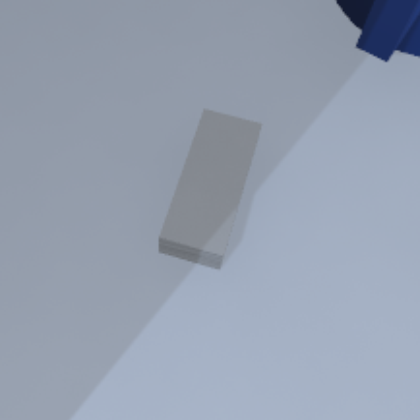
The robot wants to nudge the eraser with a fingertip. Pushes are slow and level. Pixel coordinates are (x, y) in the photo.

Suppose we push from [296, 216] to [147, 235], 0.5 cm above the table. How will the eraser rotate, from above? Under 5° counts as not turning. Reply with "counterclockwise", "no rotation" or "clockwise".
clockwise
